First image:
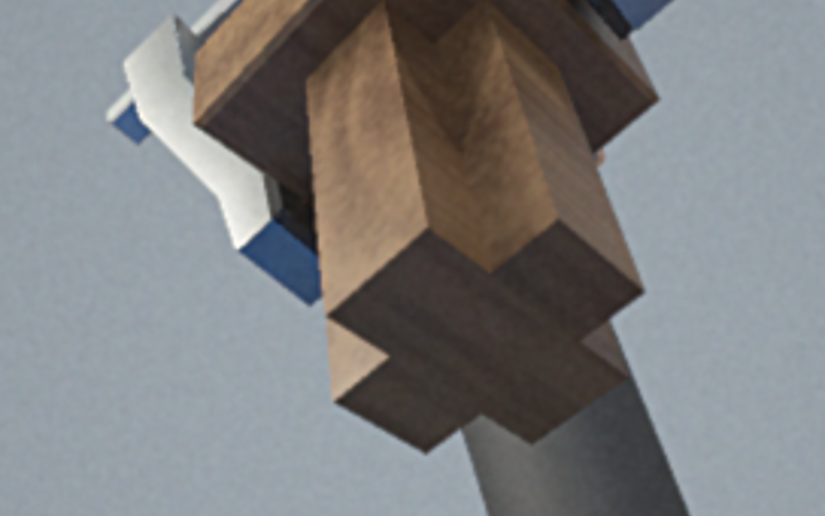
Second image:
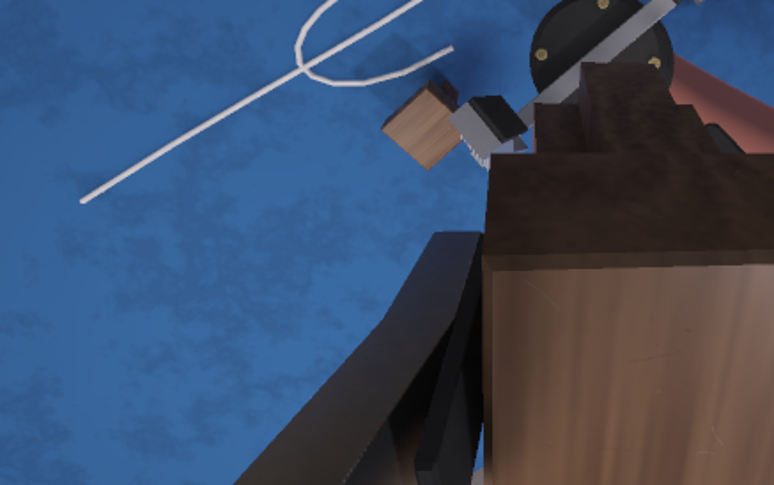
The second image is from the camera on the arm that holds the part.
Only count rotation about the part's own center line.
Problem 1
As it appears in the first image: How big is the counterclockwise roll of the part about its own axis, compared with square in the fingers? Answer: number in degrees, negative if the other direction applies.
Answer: 6
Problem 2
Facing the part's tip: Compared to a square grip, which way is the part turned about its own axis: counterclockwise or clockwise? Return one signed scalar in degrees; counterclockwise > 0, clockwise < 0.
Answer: 6
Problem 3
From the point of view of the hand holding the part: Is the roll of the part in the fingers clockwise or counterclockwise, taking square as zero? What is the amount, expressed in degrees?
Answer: 6° clockwise
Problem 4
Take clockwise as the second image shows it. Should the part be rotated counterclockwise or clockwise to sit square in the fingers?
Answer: Counterclockwise
